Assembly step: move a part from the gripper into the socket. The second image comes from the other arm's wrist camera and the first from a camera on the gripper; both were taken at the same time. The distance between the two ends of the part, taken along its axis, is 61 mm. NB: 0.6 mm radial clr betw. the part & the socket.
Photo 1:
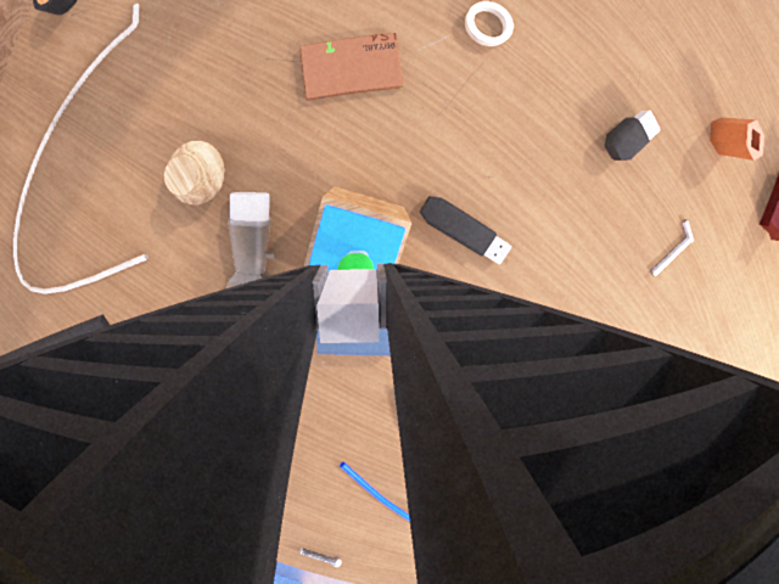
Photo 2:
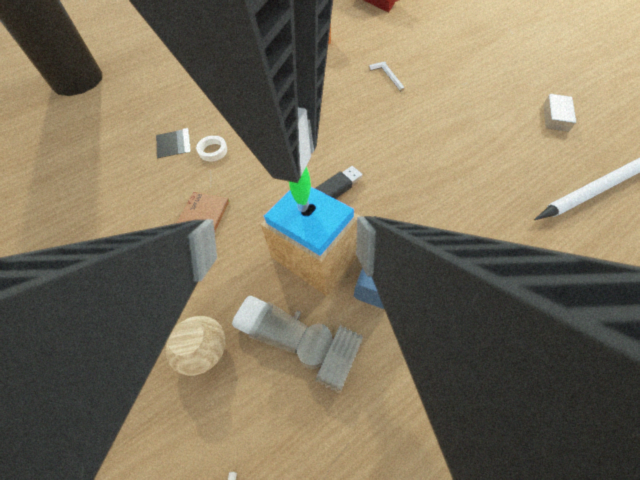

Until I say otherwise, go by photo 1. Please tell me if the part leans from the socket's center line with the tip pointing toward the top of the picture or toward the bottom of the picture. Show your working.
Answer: Tip at (357, 256)
50 mm back along its center line: (350, 305)
If it were straight, that would be at (353, 297)
The difference has a component of 8.5 px toward the bottom of the picture
At about 3.67 px/mm, that's 8.5 / 3.67 = 2.3 mm
Its rear end leans asin(2.3 / 50) = 3° that way, so its tip points toward the top of the picture
Final answer: Up
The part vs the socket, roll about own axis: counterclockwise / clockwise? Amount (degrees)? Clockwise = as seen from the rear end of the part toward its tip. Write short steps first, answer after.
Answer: Across its tip, its midline runs from (347, 257) to (367, 256)
Matched to the socket, that would run from (347, 254) to (367, 259)
So it's rolled about 18° counterclockwise
Final answer: 18° counterclockwise
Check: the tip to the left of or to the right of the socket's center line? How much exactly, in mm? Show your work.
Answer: Tip at (357, 256), socket at (354, 265)
Gap along the axis ≈ 0.3 mm
Pushed straight in, it lands at (357, 256)
Its miss has a component of 3.4 px right
Scale that way ≈ 2.54 px/mm
Offset = 3.4 / 2.54 = 1.3 mm
Final answer: 1.3 mm right
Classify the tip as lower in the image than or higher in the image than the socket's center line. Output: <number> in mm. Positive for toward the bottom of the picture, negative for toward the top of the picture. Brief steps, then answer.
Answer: Tip at (357, 256), socket at (354, 265)
Gap along the axis ≈ 0.3 mm
Pushed straight in, it lands at (357, 256)
Its miss has a component of 9.0 px toward the top of the picture
Scale that way ≈ 2.48 px/mm
Offset = 9.0 / 2.48 = 3.6 mm
Final answer: -3.6
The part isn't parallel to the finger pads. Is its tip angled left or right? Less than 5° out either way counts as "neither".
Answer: neither
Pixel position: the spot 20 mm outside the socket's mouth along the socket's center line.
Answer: (352, 279)
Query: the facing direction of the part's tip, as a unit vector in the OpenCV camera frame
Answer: [-0.05, -0.35, 0.94]
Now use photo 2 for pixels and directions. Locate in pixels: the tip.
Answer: (303, 206)
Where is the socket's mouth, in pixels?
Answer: (308, 210)
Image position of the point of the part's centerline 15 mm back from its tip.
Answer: (300, 189)
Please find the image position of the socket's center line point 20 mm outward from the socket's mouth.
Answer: (303, 186)
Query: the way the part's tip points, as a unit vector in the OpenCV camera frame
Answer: [0.05, 0.52, 0.85]
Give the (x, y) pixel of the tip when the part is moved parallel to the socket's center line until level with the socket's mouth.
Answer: (303, 207)
